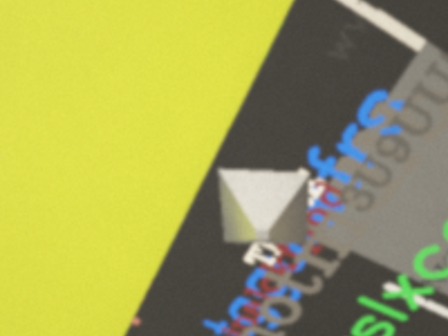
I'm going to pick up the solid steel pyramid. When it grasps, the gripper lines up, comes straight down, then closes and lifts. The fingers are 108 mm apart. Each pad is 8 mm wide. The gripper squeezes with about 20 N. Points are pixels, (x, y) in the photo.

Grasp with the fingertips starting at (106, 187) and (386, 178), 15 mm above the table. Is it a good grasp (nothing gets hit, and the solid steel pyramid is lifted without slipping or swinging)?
No.
